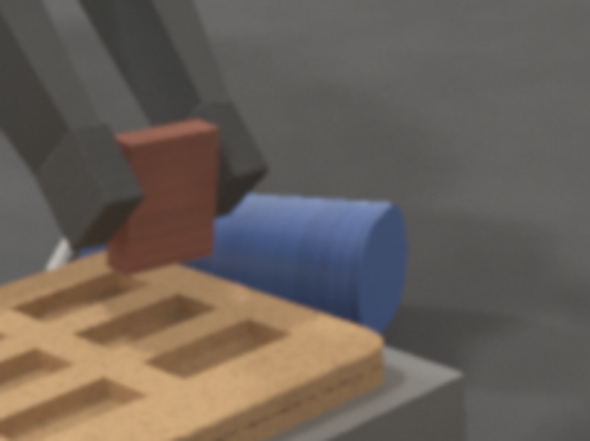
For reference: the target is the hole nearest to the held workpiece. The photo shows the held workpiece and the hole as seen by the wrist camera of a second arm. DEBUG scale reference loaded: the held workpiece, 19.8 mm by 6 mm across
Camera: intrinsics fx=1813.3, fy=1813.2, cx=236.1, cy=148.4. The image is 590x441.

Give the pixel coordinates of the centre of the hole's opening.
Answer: [146, 321]

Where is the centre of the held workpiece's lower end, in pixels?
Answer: [160, 260]

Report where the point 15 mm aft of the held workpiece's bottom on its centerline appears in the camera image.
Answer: [163, 181]

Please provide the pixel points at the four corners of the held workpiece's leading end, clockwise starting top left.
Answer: [106, 266], [192, 245], [213, 255], [126, 276]

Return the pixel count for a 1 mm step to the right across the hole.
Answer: 5.5

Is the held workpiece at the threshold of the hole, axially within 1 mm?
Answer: No

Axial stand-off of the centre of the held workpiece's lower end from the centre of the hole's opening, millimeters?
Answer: 11.6 mm

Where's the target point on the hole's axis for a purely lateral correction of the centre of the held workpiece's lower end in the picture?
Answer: [141, 261]

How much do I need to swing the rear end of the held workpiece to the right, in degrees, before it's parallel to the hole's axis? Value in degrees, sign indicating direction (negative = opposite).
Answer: -6

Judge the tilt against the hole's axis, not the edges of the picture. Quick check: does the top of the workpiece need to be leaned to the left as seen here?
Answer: Yes.

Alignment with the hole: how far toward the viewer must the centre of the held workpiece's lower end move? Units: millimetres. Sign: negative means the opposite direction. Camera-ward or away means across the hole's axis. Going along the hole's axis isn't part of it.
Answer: -0.5

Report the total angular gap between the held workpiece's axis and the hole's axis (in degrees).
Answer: 6
